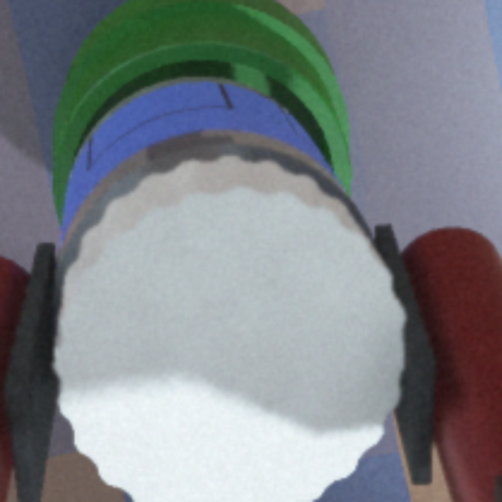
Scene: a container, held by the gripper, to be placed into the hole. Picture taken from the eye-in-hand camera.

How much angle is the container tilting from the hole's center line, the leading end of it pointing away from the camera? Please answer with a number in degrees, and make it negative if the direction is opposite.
7

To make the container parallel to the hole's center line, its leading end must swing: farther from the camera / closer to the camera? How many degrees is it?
closer, 7°

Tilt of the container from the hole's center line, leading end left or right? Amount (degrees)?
left, 4°

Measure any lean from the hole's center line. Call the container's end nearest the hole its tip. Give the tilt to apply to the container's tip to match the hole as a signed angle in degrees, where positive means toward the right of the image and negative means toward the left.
+4°
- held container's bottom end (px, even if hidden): (196, 199)
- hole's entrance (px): (203, 185)
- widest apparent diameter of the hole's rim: 263 px
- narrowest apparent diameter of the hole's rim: 242 px
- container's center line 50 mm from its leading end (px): (230, 340)
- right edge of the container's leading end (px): (309, 194)
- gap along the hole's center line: 5.8 mm
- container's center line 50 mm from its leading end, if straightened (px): (198, 392)
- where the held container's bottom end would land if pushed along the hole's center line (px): (196, 184)
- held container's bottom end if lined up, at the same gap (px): (203, 200)
